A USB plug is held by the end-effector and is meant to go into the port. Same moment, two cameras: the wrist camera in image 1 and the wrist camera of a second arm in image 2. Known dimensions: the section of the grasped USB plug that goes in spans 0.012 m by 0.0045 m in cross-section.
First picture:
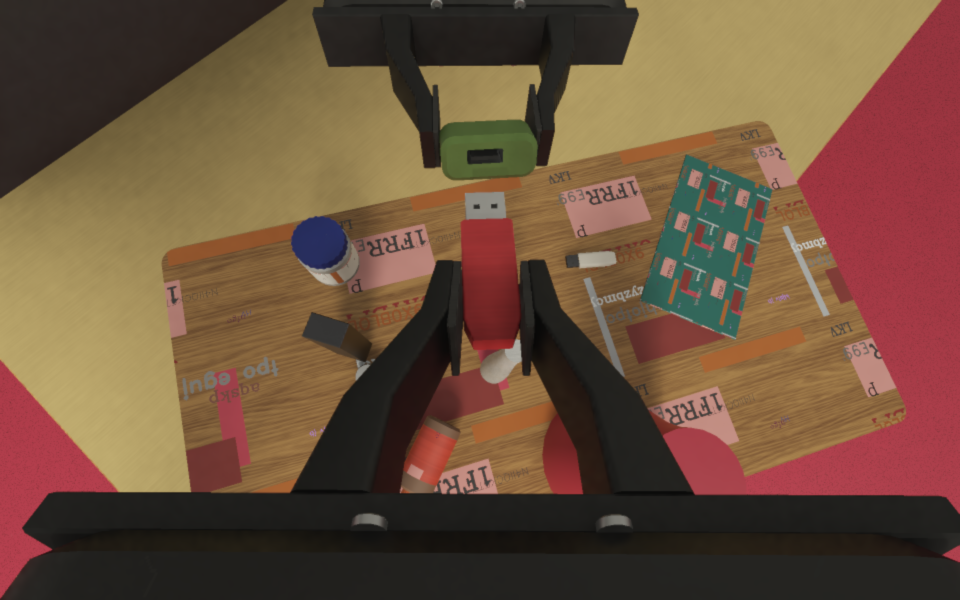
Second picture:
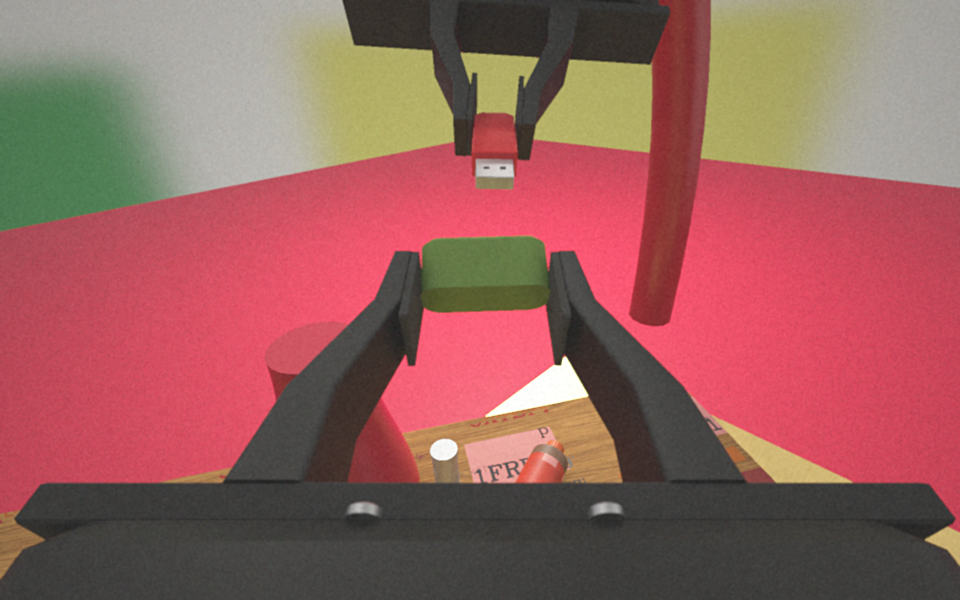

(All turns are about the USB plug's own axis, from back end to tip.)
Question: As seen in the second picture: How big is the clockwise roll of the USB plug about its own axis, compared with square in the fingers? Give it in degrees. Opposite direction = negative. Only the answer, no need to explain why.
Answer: -2
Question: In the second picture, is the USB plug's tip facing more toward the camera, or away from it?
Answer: toward
